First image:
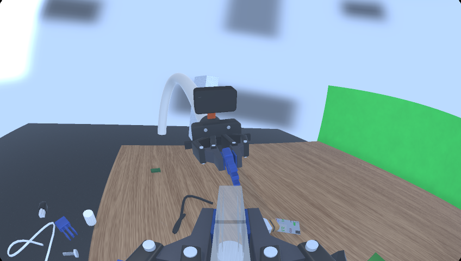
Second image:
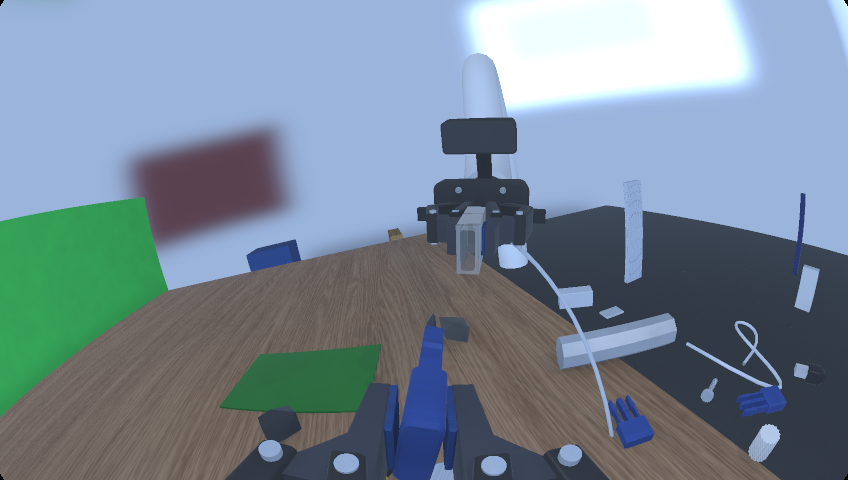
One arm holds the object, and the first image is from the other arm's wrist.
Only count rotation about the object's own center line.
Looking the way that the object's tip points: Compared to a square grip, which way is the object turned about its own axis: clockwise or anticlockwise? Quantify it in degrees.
7° clockwise

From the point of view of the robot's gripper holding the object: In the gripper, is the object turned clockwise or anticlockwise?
clockwise

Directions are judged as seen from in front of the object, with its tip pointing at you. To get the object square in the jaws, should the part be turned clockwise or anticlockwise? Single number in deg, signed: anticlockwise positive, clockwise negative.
-7
